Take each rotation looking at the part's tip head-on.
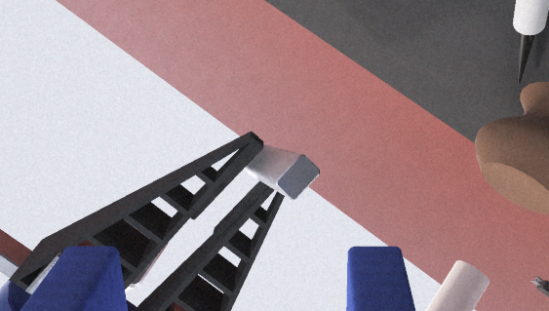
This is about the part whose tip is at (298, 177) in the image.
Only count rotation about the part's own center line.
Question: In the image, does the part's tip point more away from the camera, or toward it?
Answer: toward
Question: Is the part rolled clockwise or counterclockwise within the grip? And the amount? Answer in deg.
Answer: 4 degrees clockwise
